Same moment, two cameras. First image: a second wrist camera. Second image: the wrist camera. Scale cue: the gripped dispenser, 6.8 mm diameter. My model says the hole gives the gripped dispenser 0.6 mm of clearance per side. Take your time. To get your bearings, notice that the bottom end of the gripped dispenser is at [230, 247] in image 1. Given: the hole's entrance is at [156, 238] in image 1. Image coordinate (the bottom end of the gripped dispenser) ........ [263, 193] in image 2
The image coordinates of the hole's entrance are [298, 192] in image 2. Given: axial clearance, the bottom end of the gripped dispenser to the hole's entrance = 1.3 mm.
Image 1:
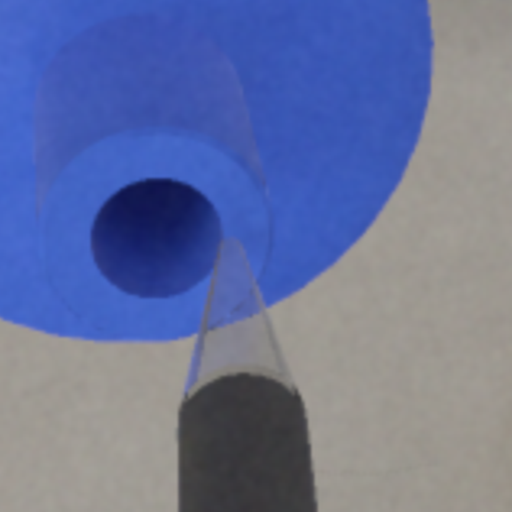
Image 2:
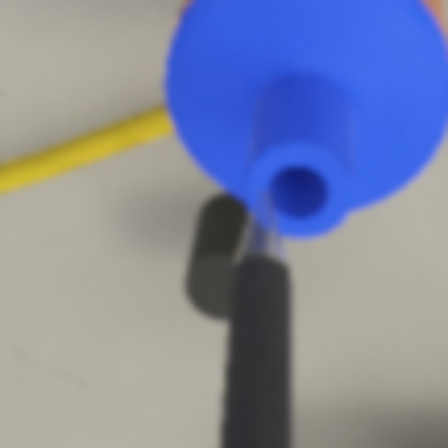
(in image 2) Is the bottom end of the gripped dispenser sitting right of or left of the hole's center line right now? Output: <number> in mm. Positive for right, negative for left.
-4
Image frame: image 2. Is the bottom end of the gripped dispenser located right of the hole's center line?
No
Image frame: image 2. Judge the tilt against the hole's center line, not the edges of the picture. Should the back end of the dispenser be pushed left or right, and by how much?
Left, 3°
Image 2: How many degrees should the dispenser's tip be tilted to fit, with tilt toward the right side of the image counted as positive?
3°
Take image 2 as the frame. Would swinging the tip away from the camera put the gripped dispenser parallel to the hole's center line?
No
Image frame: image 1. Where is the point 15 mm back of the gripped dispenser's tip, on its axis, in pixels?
[239, 378]
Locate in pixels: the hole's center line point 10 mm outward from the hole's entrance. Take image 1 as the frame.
[167, 313]
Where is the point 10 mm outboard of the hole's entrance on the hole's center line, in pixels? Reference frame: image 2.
[294, 236]
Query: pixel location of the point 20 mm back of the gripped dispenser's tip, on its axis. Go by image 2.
[261, 281]
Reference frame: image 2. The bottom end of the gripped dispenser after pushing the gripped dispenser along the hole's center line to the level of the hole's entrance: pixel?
[264, 188]
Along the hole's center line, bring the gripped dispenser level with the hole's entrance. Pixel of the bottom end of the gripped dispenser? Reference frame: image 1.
[228, 238]
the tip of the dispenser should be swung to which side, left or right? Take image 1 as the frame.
left
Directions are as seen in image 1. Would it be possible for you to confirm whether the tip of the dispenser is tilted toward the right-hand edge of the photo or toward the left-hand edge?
It is tilted toward the right-hand edge.
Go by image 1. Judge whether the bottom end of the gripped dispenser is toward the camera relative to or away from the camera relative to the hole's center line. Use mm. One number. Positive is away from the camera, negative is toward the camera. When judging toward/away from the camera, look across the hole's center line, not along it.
1
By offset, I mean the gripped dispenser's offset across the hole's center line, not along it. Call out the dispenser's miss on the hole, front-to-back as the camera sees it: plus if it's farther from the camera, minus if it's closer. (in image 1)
+1 mm
